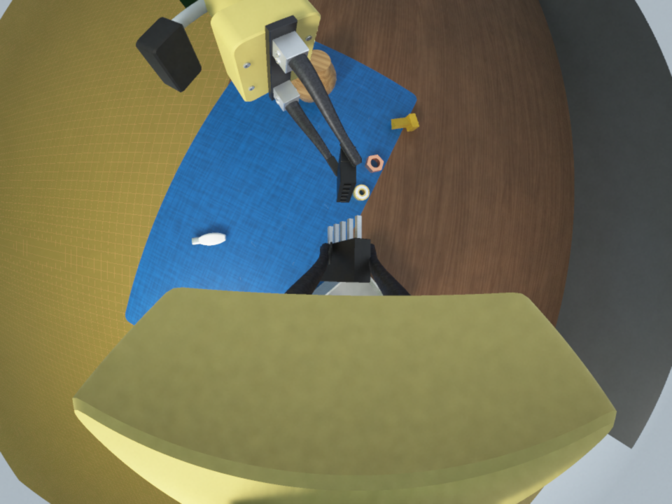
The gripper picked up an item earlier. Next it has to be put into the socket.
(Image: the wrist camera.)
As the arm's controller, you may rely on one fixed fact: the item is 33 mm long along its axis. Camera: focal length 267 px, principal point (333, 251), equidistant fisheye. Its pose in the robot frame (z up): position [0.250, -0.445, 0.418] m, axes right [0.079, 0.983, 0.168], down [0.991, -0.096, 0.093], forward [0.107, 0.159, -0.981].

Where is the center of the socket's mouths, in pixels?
(345, 193)
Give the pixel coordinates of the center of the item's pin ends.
(342, 221)
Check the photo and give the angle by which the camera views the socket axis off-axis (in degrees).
72 degrees
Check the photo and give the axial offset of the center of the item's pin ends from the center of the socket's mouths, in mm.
22.9 mm
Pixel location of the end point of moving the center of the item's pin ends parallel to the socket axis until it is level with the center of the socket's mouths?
(343, 182)
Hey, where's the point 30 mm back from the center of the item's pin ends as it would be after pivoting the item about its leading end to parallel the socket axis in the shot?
(342, 276)
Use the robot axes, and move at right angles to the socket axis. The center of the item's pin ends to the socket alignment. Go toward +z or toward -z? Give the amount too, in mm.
-z, 19.0 mm
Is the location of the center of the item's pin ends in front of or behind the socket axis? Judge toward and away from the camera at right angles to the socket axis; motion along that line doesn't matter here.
In front
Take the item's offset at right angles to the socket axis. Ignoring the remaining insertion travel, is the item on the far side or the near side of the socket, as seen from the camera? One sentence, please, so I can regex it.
It is on the near side.
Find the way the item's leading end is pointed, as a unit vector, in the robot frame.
[-0.97, 0.13, -0.19]
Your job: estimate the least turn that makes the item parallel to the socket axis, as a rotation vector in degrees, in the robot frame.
[0, 0, 0]
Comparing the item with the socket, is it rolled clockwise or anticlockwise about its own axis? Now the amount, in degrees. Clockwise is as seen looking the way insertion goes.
Clockwise, 24 degrees
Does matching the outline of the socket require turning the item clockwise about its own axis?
No
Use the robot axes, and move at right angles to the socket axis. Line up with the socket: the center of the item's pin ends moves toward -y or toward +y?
+y
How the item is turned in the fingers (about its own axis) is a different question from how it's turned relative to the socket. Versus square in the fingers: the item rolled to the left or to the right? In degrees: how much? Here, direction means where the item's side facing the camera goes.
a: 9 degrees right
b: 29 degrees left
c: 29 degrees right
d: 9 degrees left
c
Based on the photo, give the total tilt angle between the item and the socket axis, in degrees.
0 degrees
